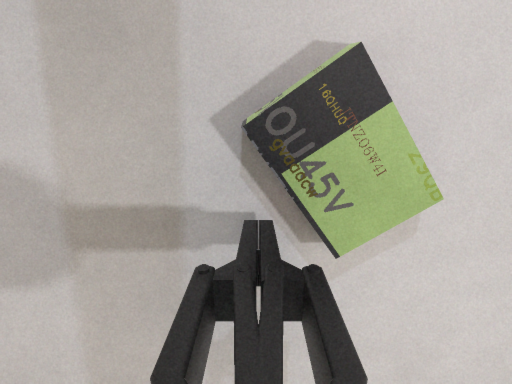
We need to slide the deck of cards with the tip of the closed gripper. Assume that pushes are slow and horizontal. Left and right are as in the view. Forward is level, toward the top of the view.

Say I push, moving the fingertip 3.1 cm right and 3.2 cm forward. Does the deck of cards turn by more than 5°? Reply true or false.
false

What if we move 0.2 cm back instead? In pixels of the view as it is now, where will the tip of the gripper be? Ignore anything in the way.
(258, 239)

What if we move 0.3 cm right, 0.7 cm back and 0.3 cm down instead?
(264, 245)

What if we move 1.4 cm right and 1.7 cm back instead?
(283, 263)
